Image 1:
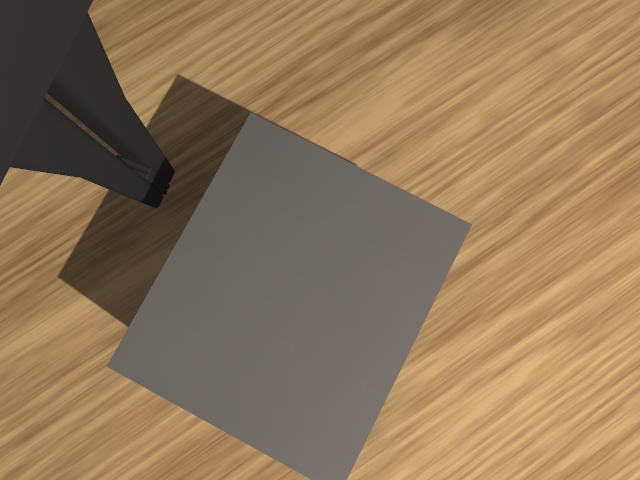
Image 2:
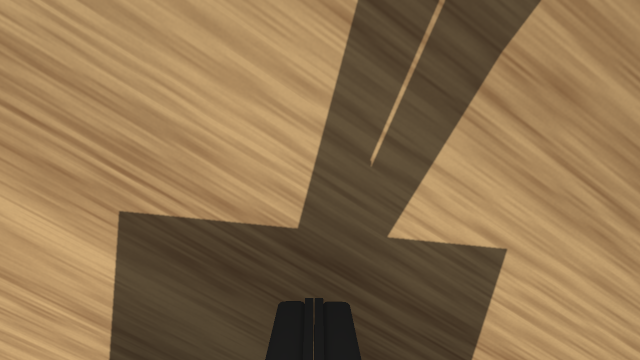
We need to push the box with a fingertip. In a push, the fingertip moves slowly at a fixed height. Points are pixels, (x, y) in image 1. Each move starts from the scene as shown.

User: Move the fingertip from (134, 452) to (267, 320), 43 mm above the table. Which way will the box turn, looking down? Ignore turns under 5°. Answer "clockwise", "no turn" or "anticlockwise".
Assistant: no turn

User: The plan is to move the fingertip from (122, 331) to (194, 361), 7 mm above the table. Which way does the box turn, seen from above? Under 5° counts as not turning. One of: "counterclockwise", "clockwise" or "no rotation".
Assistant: counterclockwise

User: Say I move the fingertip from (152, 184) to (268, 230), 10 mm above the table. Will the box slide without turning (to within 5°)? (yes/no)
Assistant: no

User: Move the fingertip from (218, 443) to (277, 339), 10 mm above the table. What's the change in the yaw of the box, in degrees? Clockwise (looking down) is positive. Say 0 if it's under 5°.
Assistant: 0

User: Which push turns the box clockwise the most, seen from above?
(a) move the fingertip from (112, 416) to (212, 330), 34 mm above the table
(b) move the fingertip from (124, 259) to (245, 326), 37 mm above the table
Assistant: (a)
